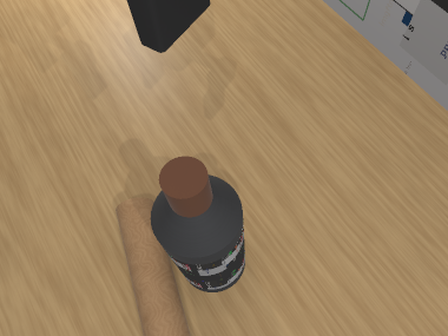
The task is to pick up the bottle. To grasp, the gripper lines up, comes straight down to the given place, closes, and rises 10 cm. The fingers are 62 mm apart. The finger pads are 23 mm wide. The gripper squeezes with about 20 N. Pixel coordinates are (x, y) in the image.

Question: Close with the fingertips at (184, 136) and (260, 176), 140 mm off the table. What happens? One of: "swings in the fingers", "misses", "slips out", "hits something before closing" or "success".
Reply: misses
